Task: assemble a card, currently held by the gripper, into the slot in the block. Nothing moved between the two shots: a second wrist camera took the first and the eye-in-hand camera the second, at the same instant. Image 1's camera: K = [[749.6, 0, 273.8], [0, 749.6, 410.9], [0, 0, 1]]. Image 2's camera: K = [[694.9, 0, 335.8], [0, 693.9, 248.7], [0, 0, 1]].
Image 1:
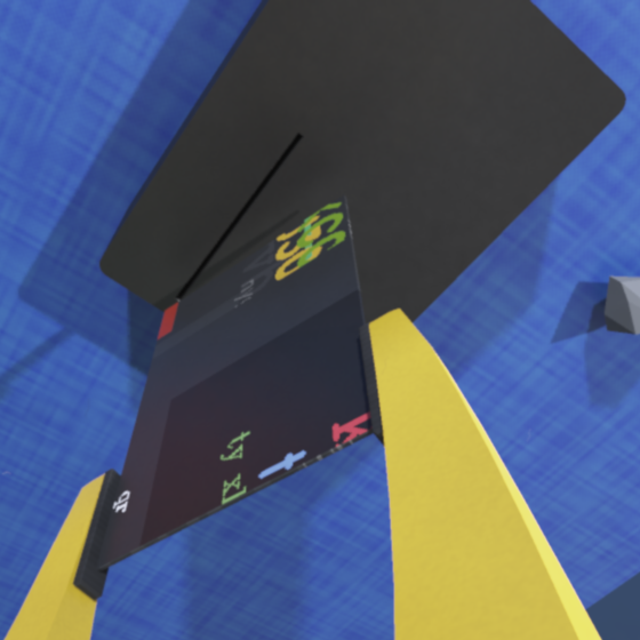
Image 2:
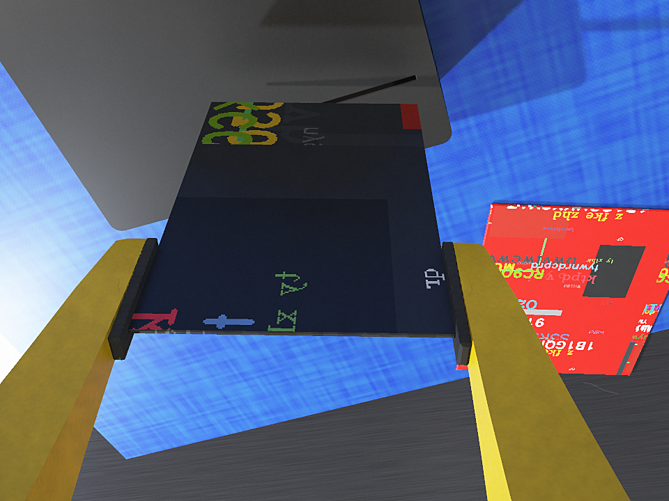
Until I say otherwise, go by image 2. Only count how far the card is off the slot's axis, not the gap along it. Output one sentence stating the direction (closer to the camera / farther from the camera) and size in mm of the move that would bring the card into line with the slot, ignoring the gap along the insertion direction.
Move it 6 mm farther from the camera.
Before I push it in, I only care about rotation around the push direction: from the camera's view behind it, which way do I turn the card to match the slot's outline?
Counterclockwise
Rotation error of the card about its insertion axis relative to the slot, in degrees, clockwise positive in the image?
+18
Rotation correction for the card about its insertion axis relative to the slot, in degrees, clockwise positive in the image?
-18
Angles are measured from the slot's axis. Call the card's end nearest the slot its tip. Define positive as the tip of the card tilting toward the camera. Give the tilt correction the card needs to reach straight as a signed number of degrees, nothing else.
2
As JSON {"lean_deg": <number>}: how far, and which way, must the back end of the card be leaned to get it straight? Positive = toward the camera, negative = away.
{"lean_deg": -2}
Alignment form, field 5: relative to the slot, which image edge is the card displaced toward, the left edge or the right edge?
Left edge
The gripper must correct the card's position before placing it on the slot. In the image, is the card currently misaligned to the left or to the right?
To the left
